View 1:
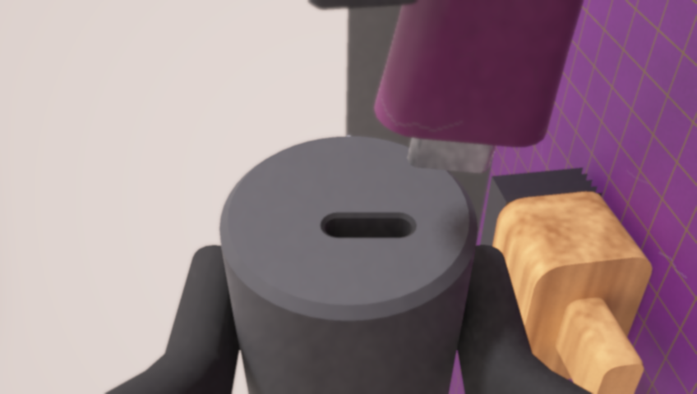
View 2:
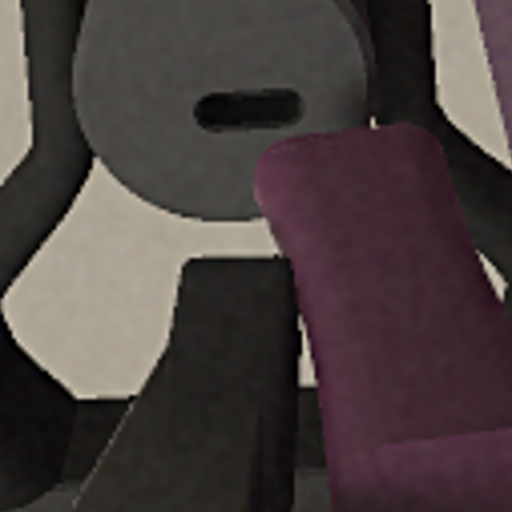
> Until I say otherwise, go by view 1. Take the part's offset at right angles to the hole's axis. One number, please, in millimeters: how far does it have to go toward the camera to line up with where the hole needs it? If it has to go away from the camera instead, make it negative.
+1 mm

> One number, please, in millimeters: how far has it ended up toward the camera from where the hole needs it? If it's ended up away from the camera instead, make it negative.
-1 mm

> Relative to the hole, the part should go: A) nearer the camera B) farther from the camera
A

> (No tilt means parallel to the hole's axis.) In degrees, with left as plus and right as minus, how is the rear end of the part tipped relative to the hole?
-6°

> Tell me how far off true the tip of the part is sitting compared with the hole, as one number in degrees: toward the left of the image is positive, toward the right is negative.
6°

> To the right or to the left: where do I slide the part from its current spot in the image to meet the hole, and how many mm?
To the left, 7 mm

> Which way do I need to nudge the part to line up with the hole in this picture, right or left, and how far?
Left, 7 mm
